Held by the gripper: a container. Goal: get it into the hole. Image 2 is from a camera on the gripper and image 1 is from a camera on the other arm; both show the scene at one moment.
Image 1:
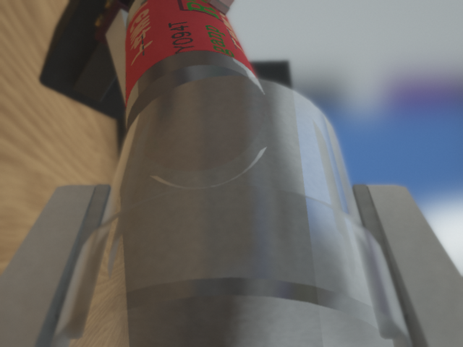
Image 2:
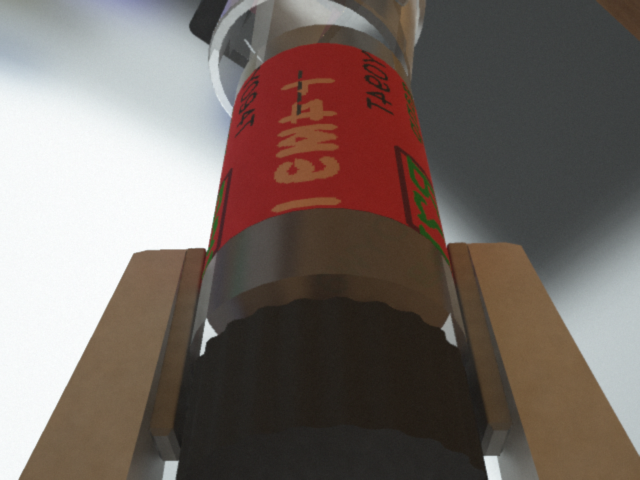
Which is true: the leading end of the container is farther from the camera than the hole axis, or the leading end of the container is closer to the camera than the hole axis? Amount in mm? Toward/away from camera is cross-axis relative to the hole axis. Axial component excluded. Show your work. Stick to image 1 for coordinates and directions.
Image 1: leading end at [202, 139], hole at [231, 168]
Image 2: leading end at [323, 102], hole at [307, 82]
Let g be the gap along the axis, d the offset away from image 1's camera, and s the offset to the right in image 1
s ≈ -5.3 mm
In image 1 it looks 5.6 mm out along the axis: 0.67 g - 0.74 d - 0.04 s = 5.6
In image 2 it looks 3.4 mm across the axis (right is positive): 0.94 d - 0.34 s = 3.4
Solving: g = 9.9 mm, d = 1.7 mm
=> Farther, 1.7 mm

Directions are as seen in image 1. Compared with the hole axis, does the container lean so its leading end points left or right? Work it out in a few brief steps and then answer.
Leading end at [202, 139]
50 mm back along its center line: [178, 35]
If it were straight, that would be at [211, 24]
The difference has a component of 32.9 px left
At about 3.68 px/mm, that's 32.9 / 3.68 = 8.9 mm
Its rear end leans asin(8.9 / 50) = 10° that way, so its leading end points right
=> Right

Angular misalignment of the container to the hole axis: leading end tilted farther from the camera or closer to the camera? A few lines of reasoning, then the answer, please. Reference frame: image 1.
Leading end at [202, 139]
50 mm back along its center line: [178, 35]
If it were straight, that would be at [211, 24]
The difference has a component of 11.2 px farther from the camera
At about 3.49 px/mm, that's 11.2 / 3.49 = 3.2 mm
Its rear end leans asin(3.2 / 50) = 4° that way, so its leading end points closer to the camera
=> Closer
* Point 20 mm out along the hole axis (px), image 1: [231, 102]
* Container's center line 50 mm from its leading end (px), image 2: [328, 355]
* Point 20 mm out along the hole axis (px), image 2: [287, 157]
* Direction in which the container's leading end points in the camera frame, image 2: [-0.01, -0.69, 0.73]
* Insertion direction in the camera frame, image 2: [0.15, -0.76, 0.63]
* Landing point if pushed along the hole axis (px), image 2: [331, 66]
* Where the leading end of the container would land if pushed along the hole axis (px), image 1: [200, 174]
